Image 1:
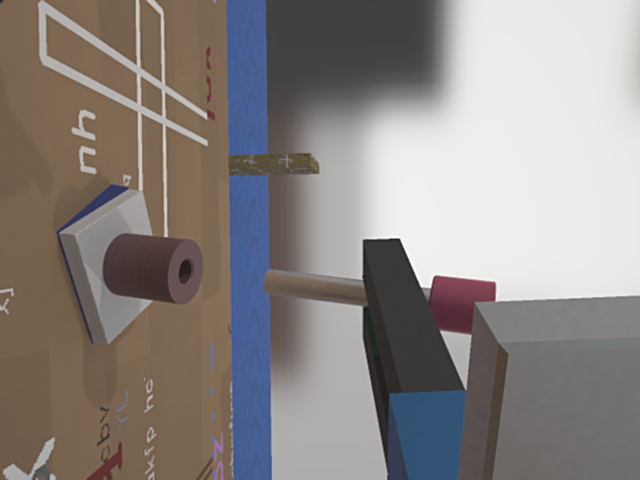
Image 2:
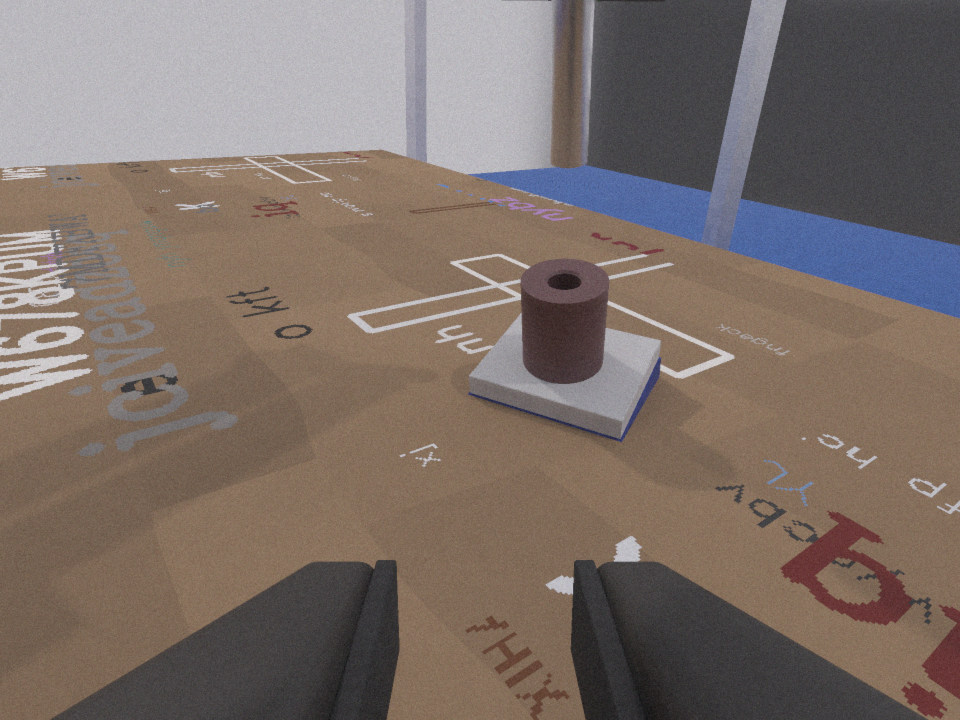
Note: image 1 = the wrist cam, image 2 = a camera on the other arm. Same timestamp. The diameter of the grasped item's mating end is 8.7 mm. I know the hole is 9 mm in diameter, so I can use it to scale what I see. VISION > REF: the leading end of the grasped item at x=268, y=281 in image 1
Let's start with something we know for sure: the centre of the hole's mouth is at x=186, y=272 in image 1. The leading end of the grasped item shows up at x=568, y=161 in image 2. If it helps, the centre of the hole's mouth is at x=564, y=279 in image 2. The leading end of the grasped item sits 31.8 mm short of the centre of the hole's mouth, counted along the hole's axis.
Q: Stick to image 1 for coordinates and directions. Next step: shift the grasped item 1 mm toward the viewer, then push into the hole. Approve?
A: Yes. It's already straight, so go ahead.
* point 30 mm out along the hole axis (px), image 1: x=263, y=281
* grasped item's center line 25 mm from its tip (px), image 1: x=338, y=290
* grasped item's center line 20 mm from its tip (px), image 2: x=571, y=69
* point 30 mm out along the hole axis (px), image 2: x=567, y=170
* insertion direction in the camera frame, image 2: [0.07, 0.79, 0.61]
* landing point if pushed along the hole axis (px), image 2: x=565, y=278
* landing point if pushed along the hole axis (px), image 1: x=187, y=271
